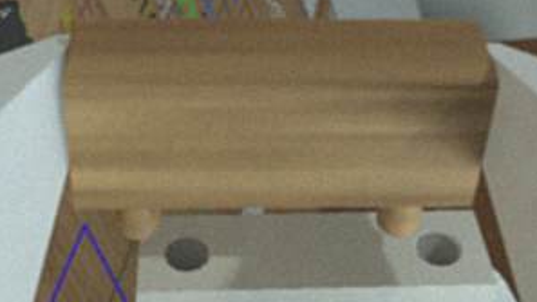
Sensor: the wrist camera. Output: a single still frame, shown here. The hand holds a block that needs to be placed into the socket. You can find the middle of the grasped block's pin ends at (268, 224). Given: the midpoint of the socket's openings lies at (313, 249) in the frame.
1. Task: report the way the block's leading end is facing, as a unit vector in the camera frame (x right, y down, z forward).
[-0.03, 0.82, 0.57]

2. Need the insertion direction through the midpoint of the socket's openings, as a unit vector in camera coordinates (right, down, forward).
[-0.02, 0.86, 0.51]

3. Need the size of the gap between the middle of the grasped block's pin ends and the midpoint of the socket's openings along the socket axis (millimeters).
5.6 mm

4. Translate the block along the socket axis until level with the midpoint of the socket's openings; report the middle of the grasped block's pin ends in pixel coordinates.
(266, 252)

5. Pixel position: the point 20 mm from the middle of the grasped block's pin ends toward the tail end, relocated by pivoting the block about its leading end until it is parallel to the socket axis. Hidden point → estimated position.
(274, 111)

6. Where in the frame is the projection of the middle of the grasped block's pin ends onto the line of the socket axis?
(315, 220)

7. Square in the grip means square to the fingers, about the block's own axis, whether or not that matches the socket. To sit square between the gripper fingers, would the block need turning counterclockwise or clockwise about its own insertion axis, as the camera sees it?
Clockwise

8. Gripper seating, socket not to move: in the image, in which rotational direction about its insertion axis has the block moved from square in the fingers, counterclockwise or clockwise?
Counterclockwise

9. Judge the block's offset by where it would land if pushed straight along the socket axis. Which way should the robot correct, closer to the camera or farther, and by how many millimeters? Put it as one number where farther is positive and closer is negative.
+1.4 mm

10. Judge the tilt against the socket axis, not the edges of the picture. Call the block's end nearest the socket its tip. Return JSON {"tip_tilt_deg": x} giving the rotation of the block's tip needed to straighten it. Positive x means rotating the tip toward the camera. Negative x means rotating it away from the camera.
{"tip_tilt_deg": 4}

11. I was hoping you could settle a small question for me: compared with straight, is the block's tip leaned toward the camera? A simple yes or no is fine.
No
